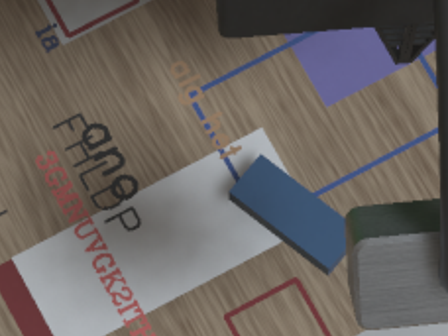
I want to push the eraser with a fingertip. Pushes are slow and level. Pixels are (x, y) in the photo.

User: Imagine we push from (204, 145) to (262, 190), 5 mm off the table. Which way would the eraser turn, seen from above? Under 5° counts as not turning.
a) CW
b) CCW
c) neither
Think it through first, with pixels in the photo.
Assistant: In the photo, it goes mostly right.
The center of mass is at (294, 215).
The push's line passes through the center of mass.
Pushing right, through the center of mass, slides it with almost no turn.
Answer: c
